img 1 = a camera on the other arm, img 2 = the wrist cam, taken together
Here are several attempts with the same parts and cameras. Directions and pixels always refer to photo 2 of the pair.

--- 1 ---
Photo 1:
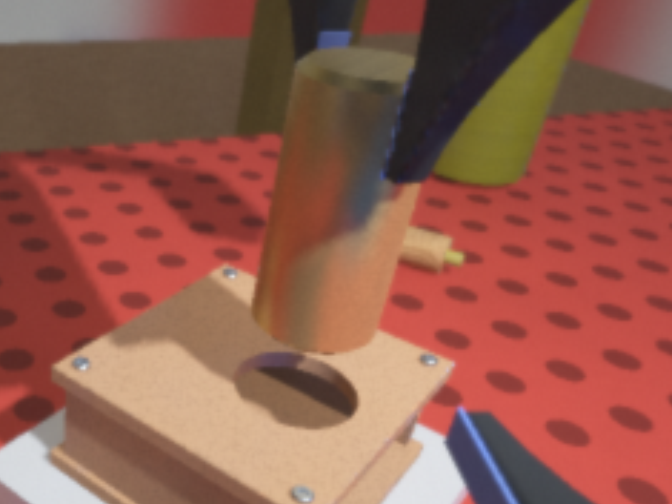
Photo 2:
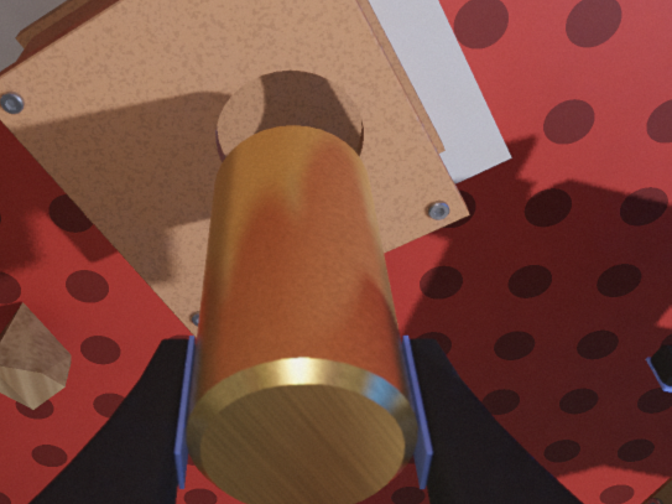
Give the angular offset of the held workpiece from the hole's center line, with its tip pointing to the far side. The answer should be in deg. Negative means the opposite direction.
0
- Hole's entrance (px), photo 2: [289, 139]
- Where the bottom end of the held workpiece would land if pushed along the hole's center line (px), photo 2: [289, 139]

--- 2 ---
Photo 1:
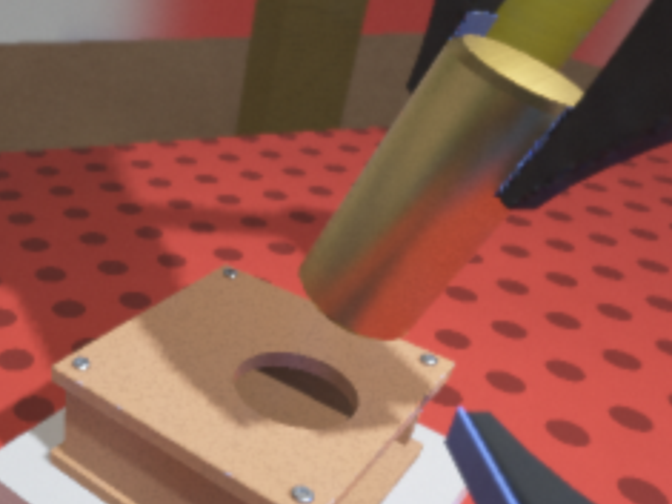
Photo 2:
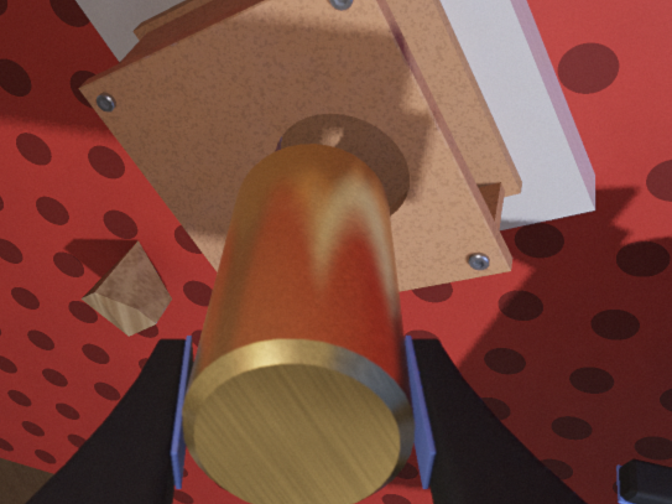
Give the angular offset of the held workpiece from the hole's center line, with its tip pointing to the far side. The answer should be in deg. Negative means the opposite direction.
+16
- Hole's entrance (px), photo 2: [340, 173]
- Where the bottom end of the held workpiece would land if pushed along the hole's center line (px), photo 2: [343, 138]

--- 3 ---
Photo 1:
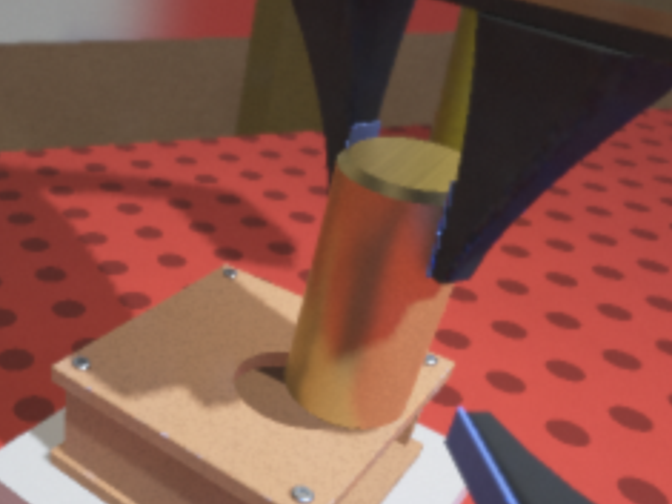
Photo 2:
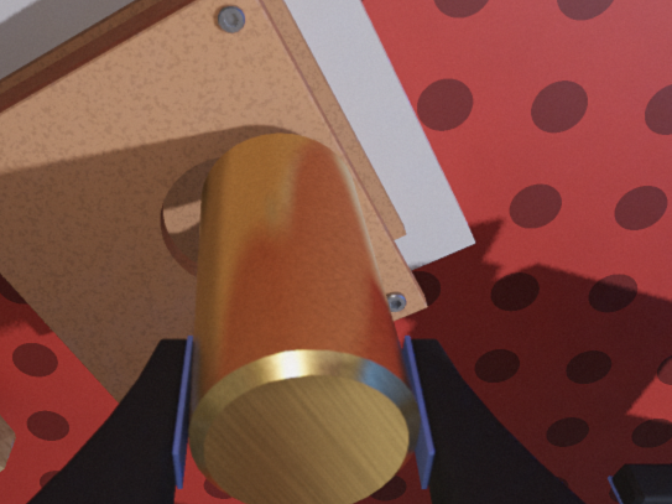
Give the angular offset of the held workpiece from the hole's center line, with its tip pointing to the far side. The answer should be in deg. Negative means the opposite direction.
-1
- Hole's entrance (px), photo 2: [238, 225]
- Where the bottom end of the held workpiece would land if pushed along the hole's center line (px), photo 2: [277, 190]

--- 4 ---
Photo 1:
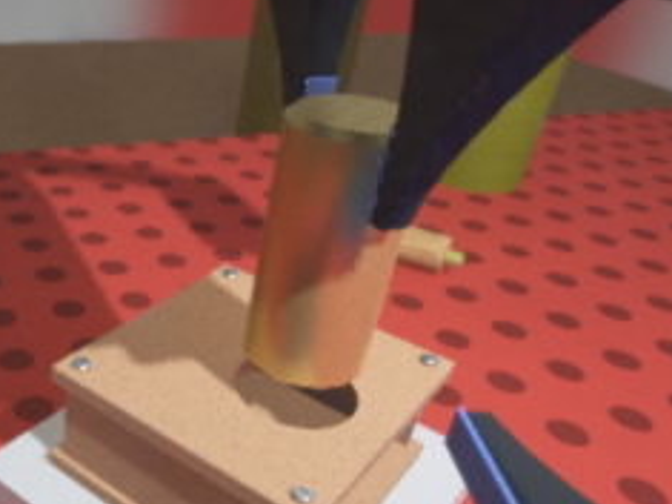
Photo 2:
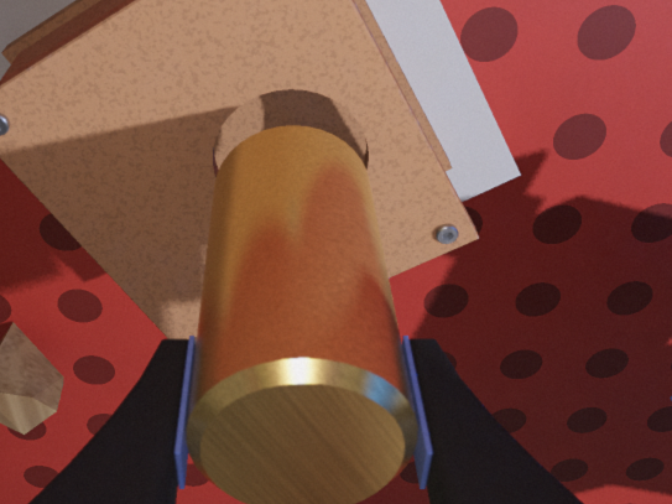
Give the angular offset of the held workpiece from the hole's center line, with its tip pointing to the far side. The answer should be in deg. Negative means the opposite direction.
0
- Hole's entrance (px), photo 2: [290, 161]
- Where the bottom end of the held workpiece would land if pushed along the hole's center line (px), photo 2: [290, 163]

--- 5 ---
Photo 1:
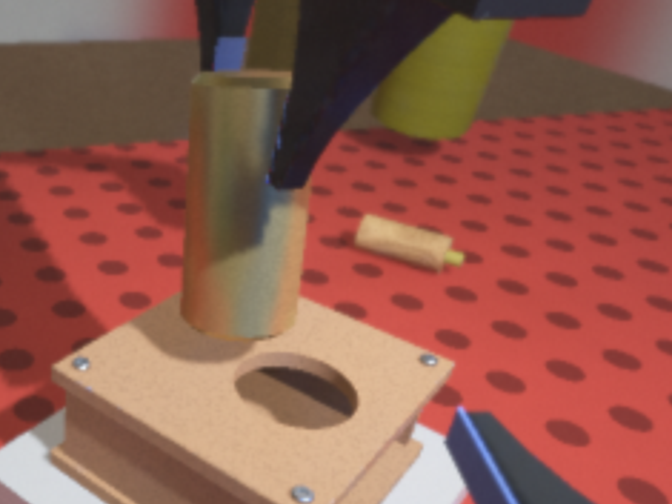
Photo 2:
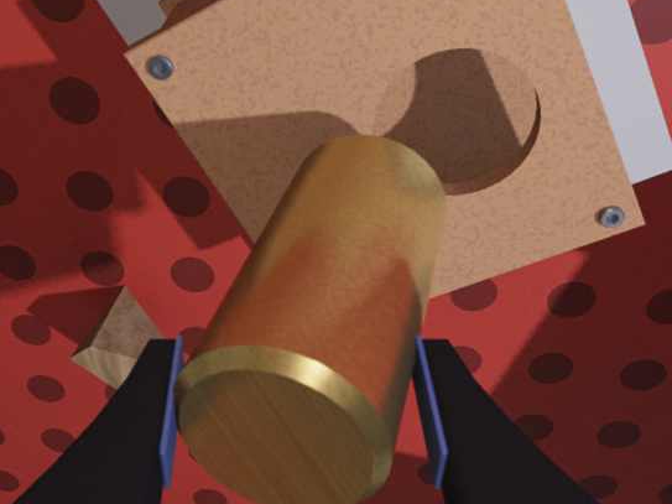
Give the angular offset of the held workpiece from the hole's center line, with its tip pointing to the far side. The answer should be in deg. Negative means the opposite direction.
+3
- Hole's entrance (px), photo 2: [455, 126]
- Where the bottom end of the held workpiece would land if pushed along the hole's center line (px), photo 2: [369, 169]

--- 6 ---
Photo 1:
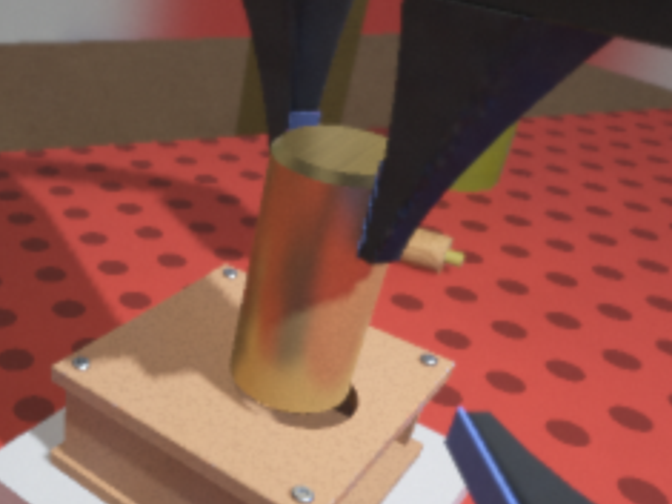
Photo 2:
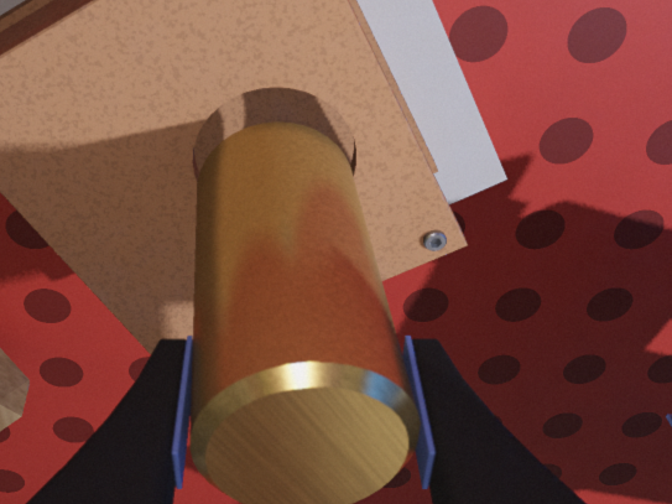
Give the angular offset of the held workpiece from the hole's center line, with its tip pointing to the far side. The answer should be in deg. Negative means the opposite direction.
-1
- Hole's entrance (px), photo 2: [274, 162]
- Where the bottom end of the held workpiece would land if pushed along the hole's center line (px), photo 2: [274, 176]
